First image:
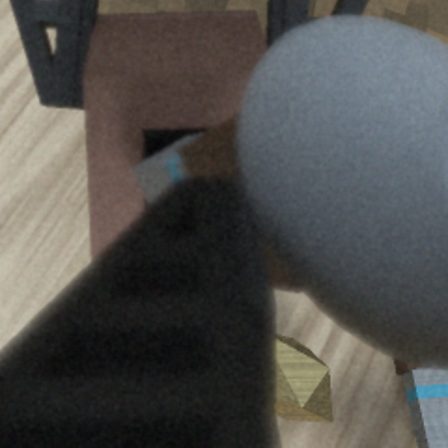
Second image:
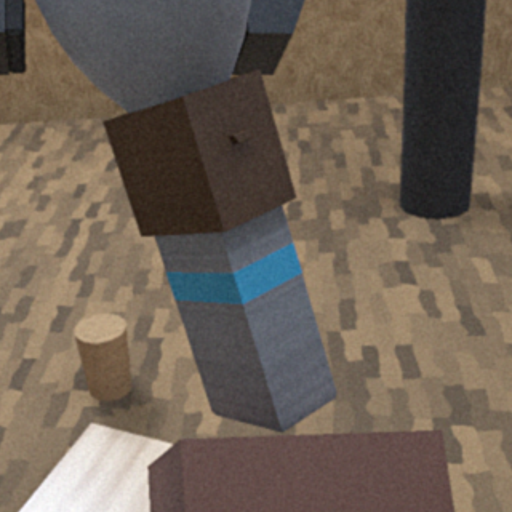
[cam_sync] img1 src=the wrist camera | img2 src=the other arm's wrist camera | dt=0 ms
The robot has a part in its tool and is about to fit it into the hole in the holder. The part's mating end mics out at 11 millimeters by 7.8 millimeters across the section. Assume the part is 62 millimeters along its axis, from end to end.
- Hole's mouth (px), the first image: [181, 176]
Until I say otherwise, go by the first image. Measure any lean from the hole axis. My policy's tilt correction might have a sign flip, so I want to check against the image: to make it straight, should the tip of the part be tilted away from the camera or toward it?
The tip should be tilted toward the camera.
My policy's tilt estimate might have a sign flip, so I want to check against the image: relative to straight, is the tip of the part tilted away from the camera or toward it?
The tip is tilted away from the camera.
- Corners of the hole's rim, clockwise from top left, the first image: [142, 129], [219, 127], [220, 222], [145, 224]
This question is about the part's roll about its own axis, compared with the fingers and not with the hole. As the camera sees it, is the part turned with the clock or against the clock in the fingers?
against
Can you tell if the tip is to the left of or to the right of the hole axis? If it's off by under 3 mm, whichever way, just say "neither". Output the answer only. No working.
neither
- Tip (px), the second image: [273, 407]
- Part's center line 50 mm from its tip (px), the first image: [403, 185]
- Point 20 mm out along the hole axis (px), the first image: [186, 268]
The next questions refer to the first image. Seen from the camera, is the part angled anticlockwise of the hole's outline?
Yes
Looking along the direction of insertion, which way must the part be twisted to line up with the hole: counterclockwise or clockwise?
clockwise
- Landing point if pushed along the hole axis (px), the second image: [277, 450]
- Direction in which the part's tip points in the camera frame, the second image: [0.32, 0.92, 0.21]
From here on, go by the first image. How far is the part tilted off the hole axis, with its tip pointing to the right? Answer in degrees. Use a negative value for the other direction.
-19
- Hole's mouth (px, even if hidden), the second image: [274, 450]
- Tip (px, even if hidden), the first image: [179, 195]
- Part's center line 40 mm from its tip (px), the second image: [155, 25]
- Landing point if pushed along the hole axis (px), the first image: [178, 177]
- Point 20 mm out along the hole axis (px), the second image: [256, 265]
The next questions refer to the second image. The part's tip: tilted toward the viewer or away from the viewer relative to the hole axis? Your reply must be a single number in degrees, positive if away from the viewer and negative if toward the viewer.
32
